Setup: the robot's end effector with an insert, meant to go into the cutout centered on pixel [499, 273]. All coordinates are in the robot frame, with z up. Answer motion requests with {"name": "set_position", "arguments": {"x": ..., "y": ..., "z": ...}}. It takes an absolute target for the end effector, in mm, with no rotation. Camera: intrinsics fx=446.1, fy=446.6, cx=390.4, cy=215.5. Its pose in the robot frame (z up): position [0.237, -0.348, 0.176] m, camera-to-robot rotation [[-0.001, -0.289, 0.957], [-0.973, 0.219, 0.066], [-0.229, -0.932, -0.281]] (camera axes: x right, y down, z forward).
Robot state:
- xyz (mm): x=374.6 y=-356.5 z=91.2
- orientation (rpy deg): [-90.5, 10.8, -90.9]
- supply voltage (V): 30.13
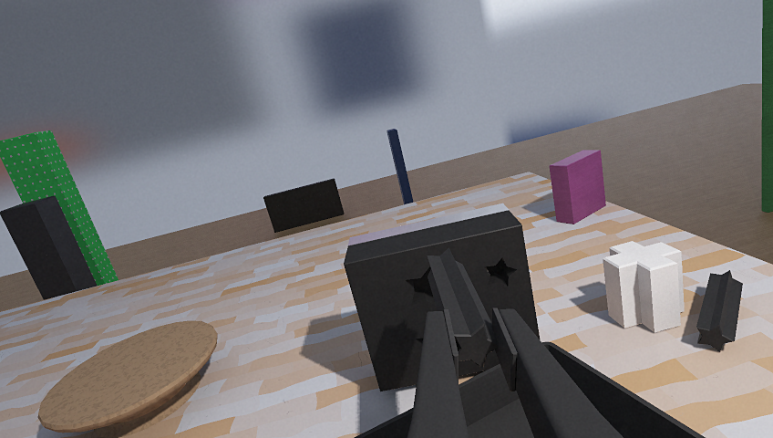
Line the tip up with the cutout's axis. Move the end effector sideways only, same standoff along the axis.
{"name": "set_position", "arguments": {"x": 374.6, "y": -386.9, "z": 64.2}}
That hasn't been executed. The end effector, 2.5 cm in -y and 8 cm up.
{"name": "set_position", "arguments": {"x": 374.6, "y": -381.5, "z": 171.2}}
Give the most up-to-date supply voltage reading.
30.13 V
